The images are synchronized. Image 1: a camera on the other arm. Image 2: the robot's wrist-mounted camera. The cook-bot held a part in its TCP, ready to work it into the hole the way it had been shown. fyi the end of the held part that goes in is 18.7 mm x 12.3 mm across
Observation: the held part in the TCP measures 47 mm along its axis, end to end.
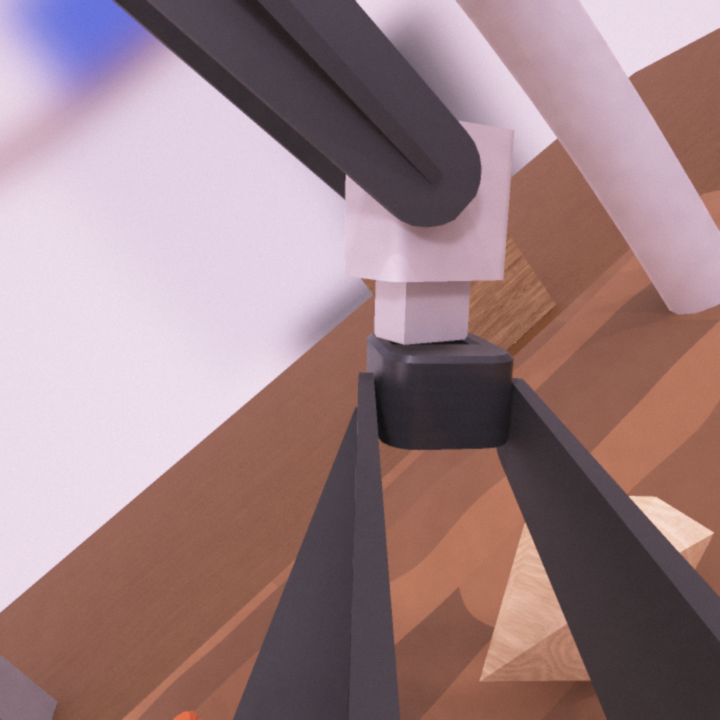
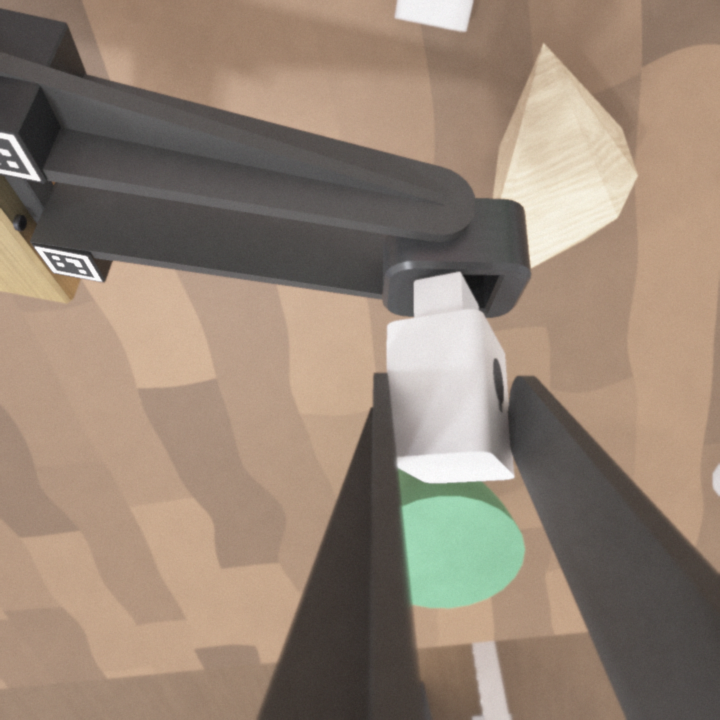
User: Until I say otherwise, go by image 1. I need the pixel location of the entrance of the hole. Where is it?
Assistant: [429, 339]

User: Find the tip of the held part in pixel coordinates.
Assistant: [420, 338]

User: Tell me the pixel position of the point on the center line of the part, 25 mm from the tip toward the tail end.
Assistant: [425, 232]

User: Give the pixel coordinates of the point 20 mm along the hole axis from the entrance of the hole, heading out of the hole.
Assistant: [433, 258]

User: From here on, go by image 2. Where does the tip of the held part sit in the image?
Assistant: [447, 291]

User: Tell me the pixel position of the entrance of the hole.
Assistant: [467, 294]

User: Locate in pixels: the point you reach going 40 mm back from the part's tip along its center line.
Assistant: [452, 438]

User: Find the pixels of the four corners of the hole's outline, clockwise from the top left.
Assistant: [447, 275], [500, 277], [485, 311], [438, 310]

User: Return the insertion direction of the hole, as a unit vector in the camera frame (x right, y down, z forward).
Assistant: [0.02, -0.93, 0.37]

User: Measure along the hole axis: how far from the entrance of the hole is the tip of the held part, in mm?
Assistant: 1.3 mm

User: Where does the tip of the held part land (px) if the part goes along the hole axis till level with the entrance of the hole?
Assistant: [447, 287]

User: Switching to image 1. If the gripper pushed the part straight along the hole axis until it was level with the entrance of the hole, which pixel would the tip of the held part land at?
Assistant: [420, 343]

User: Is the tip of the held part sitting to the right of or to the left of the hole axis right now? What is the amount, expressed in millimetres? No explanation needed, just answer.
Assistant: left, 2.2 mm

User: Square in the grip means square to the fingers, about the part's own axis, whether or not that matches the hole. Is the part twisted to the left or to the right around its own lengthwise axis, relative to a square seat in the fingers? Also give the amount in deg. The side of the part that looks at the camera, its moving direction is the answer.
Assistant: right, 24°

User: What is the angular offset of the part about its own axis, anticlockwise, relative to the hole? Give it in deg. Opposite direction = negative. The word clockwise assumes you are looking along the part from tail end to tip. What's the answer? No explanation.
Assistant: 24

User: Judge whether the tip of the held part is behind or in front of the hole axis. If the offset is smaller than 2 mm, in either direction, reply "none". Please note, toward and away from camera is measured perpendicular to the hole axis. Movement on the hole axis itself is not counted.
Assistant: in front

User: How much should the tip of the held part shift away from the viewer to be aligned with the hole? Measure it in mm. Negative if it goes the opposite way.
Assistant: 6.9

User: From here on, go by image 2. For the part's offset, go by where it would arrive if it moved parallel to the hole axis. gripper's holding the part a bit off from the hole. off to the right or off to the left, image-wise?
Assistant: to the left

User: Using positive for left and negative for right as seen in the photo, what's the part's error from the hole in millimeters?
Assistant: +5.4 mm
